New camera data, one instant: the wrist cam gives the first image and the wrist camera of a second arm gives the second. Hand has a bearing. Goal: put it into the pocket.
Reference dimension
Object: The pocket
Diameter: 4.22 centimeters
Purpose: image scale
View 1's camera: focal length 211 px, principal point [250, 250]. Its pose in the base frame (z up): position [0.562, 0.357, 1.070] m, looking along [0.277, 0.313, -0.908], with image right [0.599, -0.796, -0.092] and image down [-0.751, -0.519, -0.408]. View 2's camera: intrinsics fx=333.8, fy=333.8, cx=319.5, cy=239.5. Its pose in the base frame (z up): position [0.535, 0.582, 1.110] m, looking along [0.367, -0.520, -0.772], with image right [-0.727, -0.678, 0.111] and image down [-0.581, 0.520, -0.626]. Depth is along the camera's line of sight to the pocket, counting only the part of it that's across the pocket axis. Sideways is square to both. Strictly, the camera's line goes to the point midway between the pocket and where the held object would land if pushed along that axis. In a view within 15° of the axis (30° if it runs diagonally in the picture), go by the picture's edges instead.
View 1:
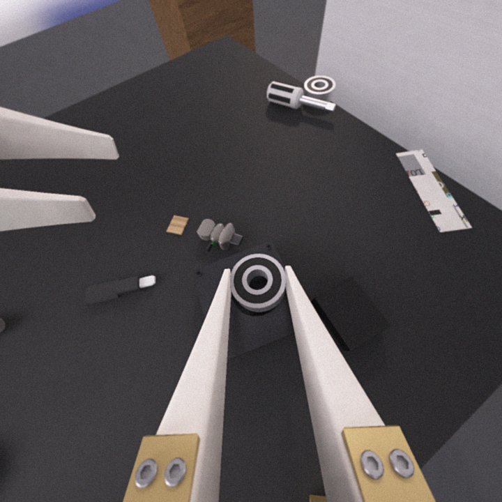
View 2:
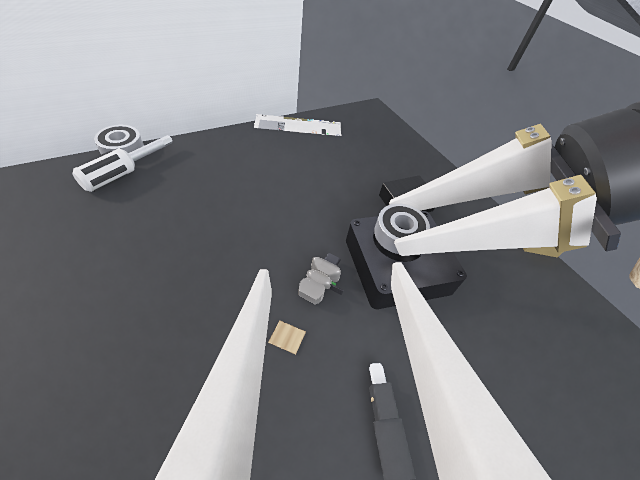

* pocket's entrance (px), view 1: [256, 288]
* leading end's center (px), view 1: [259, 285]
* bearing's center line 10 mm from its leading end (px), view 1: [257, 281]
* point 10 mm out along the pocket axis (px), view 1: [255, 284]
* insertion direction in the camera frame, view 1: [0.09, 0.41, 0.91]
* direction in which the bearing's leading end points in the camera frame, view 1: [0.13, 0.42, 0.90]
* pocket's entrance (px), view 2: [398, 240]
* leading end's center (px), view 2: [398, 234]
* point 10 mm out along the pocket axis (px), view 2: [402, 232]
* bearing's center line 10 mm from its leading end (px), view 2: [402, 226]
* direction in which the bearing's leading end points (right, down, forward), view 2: [-0.09, 0.60, 0.79]
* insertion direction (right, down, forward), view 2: [-0.11, 0.63, 0.77]
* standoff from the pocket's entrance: 4.5 mm
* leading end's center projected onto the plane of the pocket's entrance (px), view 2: [397, 237]
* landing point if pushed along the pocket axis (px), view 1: [259, 286]

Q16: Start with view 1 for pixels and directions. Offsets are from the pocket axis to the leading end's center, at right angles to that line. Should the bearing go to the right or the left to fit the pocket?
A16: It should go to the left.

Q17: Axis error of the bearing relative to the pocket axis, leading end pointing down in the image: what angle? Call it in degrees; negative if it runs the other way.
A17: 0.9
